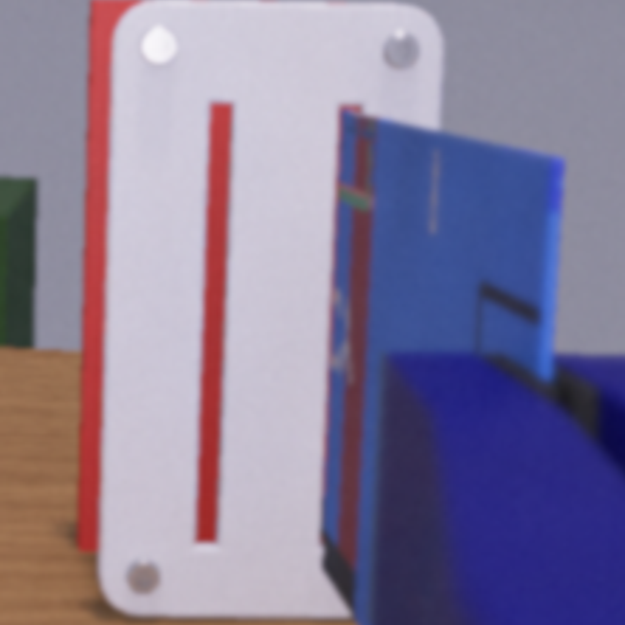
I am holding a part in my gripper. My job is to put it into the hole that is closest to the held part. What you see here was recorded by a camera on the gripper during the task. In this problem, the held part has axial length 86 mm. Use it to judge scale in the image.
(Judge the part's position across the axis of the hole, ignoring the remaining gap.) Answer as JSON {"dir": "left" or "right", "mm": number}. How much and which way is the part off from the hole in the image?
{"dir": "left", "mm": 4}
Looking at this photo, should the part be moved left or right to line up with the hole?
It should be moved right.
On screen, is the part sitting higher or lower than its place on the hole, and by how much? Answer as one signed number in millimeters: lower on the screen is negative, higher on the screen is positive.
+1 mm
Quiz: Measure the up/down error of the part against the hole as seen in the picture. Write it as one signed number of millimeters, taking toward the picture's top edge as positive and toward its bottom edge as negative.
+1 mm
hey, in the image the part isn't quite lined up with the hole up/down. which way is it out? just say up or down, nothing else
up
